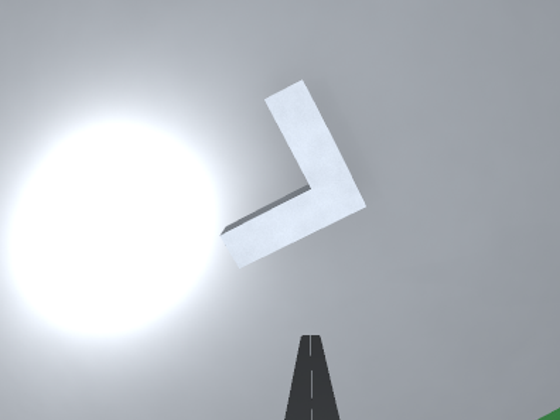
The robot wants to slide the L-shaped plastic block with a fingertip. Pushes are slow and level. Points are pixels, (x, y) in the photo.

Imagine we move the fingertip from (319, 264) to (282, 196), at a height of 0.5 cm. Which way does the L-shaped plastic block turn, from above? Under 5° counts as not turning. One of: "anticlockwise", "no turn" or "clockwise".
clockwise

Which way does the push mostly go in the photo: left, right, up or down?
up
